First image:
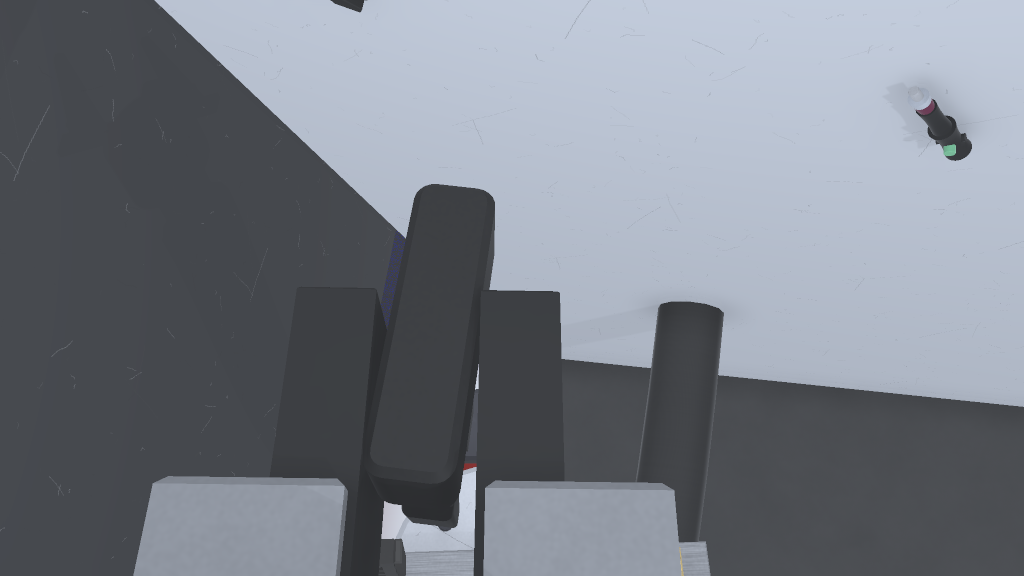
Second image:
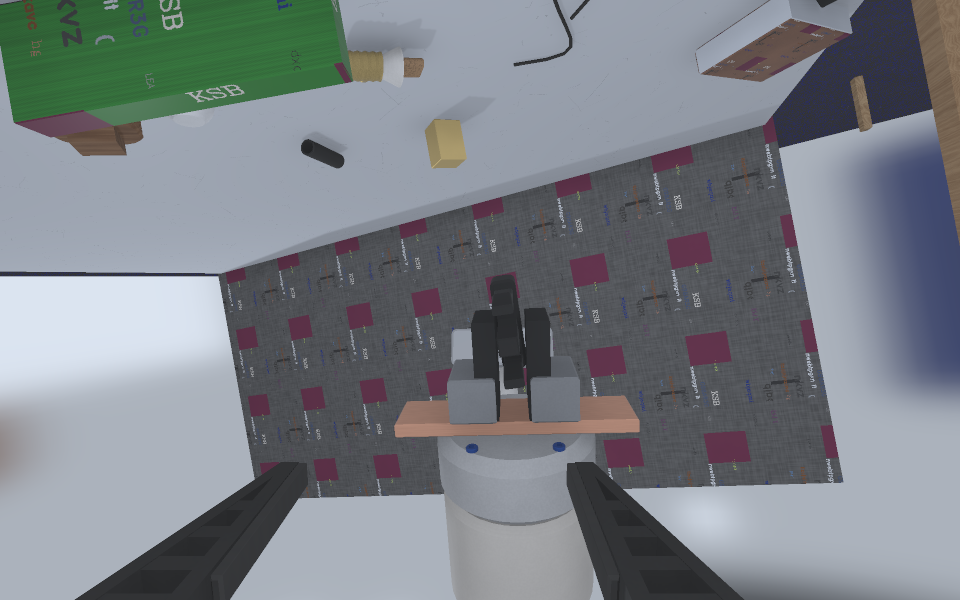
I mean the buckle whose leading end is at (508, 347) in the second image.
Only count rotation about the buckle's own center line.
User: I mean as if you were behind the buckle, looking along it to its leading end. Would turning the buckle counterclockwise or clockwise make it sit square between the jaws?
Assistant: counterclockwise
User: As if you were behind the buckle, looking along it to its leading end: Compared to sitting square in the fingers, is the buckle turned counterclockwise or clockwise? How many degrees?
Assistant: clockwise, 6°
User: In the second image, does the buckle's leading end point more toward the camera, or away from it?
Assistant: toward
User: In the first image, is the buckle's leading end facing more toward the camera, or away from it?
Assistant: away
